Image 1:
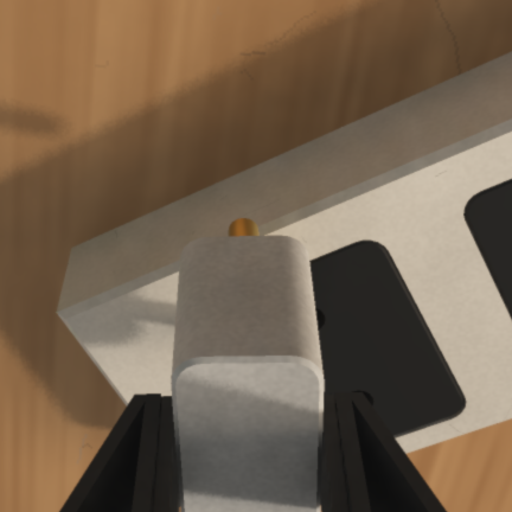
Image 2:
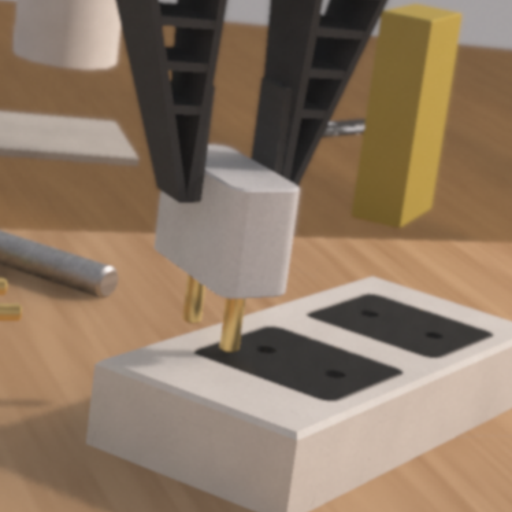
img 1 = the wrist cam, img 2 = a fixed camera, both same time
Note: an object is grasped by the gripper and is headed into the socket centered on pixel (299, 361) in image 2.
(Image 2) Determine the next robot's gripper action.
Twist the object 25.6° counterclockwise, as seen from its rear end. Shift the object 20.5 mm right and 7.6 mm closer to the camera. Then push it straight in.
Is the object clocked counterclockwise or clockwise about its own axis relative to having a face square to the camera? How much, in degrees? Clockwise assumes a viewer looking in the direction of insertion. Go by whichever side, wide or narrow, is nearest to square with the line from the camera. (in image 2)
28.5° counterclockwise
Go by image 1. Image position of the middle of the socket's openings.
(334, 362)
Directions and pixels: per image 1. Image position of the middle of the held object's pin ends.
(244, 281)
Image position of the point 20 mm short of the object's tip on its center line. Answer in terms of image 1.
(246, 369)
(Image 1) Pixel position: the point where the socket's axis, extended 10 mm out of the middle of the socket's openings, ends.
(340, 405)
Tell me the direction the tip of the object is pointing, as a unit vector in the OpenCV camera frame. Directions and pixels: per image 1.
[0.06, -0.53, 0.85]
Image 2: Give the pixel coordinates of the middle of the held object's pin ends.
(210, 335)
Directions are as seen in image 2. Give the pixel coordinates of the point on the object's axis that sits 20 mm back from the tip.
(220, 251)
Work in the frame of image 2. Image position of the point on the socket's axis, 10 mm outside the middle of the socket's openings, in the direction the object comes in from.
(305, 319)
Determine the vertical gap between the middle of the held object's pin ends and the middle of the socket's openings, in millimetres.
1.1
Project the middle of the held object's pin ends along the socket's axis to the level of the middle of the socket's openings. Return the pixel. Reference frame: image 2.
(209, 339)
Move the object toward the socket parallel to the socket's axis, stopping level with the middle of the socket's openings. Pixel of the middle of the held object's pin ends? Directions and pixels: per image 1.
(244, 277)
